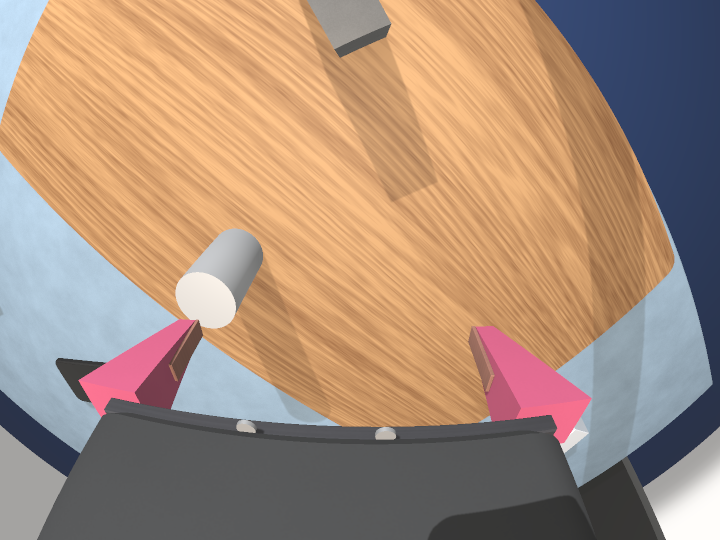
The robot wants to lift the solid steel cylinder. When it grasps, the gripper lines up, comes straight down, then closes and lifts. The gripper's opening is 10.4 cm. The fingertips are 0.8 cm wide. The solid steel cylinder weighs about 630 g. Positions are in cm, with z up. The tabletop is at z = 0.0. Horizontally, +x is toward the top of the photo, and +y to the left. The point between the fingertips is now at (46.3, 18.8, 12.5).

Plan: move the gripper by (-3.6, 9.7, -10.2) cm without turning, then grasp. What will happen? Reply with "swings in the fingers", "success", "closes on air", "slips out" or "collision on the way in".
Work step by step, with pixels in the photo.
Open fingertips: (150, 277) and (279, 281)
Their height above the table: 2.3 cm
Way in: clear.
The fingers overlap it by 4.2 cm from their tips.
Width at the pads: 3.6 cm
Once gripped, the pads press on it head-on.
Weight: about 630 g
Center of mass: (222, 274), 1.0 cm horizontally from the middle of where it's gripped
The pads can hold that.
Answer: success

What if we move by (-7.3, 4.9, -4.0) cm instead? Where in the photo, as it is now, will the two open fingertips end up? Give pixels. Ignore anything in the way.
(184, 376) and (347, 387)

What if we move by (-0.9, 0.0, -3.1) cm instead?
(229, 303) and (450, 307)

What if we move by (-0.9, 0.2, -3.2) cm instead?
(225, 301) and (445, 305)

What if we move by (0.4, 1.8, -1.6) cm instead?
(177, 297) and (418, 303)

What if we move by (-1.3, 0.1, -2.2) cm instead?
(223, 320) and (450, 325)

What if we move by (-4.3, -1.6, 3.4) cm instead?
(240, 466) and (502, 466)

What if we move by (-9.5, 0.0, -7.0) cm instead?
(271, 374) and (421, 377)
